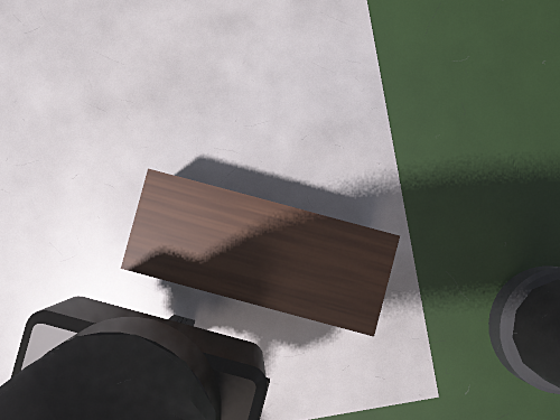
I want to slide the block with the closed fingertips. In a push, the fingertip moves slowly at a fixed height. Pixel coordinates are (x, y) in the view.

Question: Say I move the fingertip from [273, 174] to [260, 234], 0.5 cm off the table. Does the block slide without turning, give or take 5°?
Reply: Yes
